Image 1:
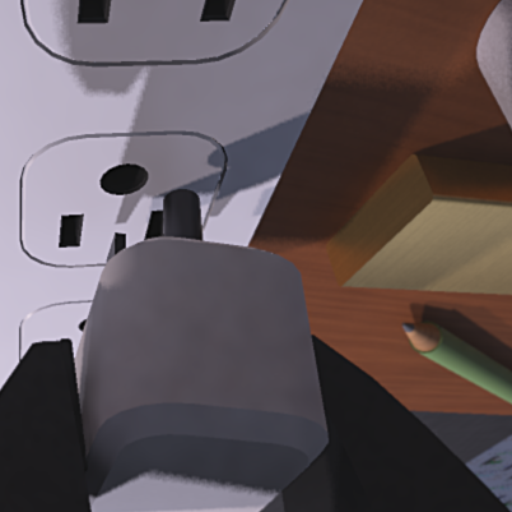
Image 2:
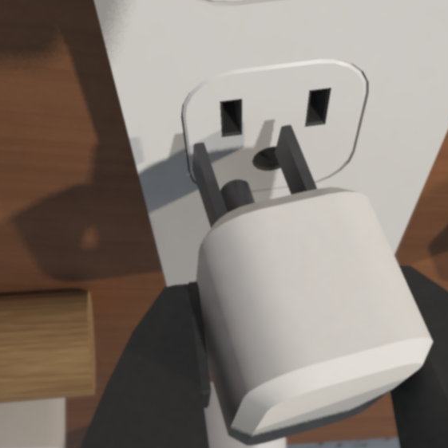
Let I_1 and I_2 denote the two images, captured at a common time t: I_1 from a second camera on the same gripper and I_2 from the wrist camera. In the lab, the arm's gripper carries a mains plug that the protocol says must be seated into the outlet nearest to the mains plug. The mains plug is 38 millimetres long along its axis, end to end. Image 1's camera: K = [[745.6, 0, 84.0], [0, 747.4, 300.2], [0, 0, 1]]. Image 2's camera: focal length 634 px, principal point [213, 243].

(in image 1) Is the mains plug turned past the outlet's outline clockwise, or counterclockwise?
clockwise
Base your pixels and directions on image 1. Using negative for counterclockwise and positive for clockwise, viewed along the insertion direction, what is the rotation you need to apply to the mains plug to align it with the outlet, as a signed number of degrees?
-5°
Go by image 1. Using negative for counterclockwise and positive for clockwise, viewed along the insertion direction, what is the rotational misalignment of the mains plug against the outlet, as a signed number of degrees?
+5°
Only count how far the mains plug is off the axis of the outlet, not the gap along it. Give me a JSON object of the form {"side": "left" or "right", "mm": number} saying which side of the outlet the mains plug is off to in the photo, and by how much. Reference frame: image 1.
{"side": "right", "mm": 6.2}
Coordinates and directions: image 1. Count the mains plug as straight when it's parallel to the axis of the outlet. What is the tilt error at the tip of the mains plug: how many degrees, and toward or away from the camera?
7° away from the camera
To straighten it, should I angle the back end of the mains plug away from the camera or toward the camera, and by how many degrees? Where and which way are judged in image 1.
Away from the camera, 7 degrees
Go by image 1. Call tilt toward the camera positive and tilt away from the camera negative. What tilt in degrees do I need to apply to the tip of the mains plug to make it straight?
+7°
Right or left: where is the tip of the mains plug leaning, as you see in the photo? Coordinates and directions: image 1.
right
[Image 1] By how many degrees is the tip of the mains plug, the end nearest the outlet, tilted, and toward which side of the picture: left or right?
7° to the right
